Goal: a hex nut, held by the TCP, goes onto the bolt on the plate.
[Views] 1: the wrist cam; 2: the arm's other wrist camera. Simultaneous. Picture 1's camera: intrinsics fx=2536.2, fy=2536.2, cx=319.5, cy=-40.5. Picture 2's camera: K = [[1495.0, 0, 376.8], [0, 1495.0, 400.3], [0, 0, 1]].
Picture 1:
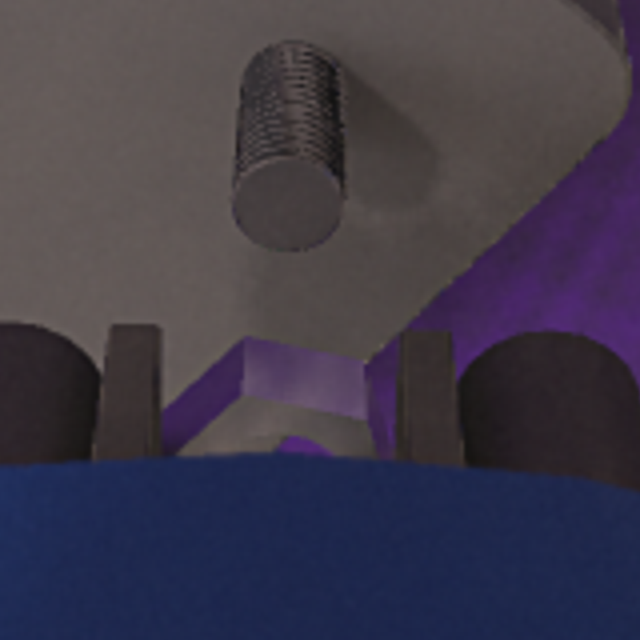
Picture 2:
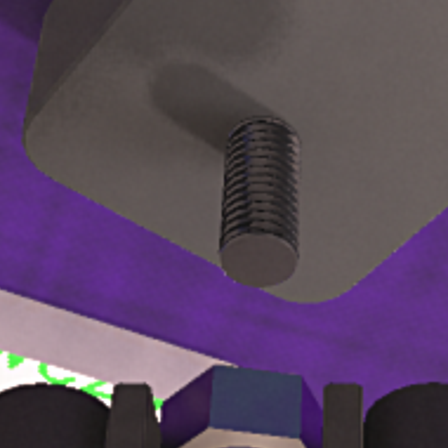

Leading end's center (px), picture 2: x=247, y=409
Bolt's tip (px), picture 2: x=258, y=262
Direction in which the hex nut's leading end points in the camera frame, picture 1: [0.00, -0.39, 0.92]
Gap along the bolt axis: 0.0157 m
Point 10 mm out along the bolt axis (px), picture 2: x=253, y=367
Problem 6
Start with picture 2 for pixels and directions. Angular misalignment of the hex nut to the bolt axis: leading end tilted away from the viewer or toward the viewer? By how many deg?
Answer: Toward, 3°
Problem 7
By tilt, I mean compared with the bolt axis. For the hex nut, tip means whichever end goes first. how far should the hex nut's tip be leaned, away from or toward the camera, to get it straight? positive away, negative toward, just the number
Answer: +3°
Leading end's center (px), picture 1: x=279, y=431
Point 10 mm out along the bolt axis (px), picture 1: x=282, y=315
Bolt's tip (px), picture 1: x=287, y=205
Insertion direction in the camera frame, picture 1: [0.01, -0.43, 0.90]
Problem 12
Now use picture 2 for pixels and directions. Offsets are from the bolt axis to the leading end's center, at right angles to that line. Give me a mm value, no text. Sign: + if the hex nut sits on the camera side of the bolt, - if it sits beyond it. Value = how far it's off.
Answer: 2.6
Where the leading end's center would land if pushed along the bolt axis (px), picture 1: x=287, y=248
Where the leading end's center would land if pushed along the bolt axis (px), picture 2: x=255, y=237
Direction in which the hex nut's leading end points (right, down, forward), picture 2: [0.00, -0.81, 0.59]
